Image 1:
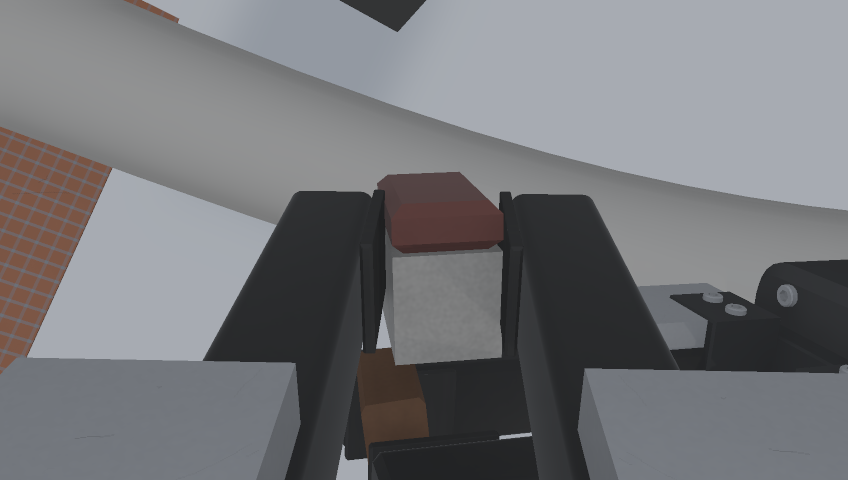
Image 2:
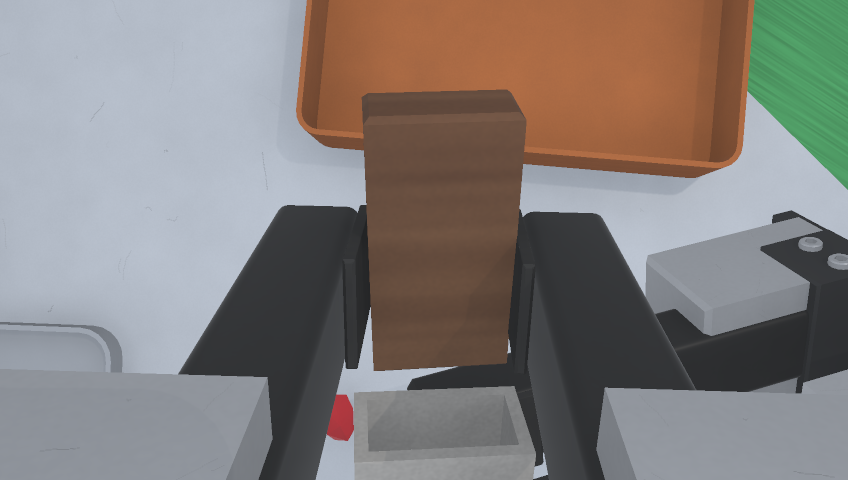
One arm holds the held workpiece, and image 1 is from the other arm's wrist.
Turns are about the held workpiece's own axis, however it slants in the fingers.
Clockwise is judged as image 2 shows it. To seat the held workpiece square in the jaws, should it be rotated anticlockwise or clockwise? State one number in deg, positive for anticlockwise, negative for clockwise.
-7
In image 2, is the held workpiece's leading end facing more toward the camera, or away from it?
Away
